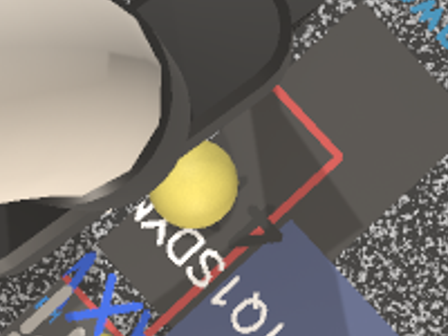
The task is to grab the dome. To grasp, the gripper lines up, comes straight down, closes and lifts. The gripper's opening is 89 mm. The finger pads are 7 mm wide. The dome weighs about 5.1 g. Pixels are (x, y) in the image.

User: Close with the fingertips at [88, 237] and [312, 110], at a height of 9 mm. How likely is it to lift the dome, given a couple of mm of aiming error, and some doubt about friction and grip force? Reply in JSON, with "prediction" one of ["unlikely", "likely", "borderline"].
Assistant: {"prediction": "borderline"}
